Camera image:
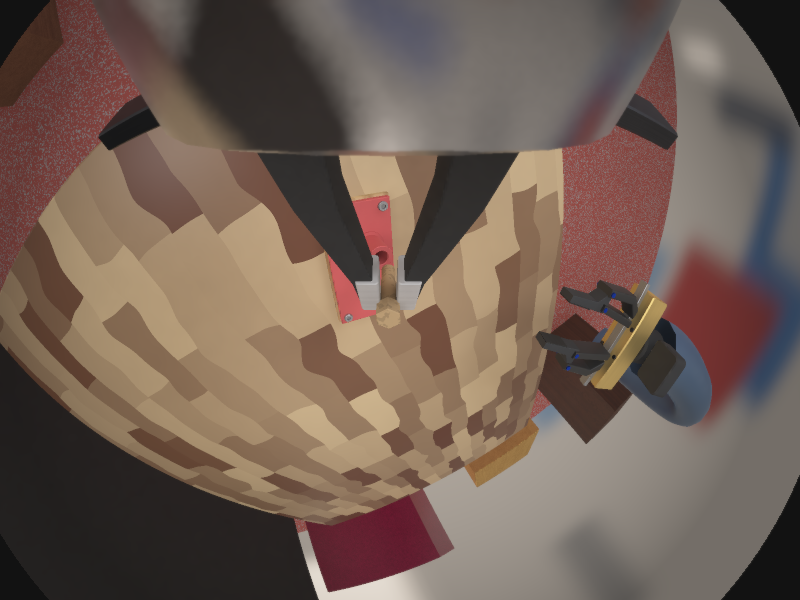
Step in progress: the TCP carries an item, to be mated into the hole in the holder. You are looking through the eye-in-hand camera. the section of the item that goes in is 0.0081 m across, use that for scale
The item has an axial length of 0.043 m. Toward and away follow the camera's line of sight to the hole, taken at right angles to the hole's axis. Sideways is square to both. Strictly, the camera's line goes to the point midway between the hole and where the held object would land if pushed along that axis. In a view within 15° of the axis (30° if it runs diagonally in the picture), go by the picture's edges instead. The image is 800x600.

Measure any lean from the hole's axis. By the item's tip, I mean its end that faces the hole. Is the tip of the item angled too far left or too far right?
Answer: Too far right

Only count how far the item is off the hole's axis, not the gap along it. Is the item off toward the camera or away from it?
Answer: away

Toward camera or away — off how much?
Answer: 3.7 mm away from the camera.
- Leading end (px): (388, 270)
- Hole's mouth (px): (381, 258)
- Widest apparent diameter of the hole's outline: 15 px
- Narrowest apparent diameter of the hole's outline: 12 px
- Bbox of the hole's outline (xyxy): [374, 251, 387, 264]
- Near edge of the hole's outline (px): (377, 253)
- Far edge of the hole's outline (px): (385, 262)
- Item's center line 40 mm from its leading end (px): (388, 315)
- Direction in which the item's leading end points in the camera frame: [0.01, -0.62, 0.78]
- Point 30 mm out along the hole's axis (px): (400, 281)
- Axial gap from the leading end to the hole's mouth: 9.5 mm
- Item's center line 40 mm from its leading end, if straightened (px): (418, 307)
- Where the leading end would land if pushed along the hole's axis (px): (382, 263)
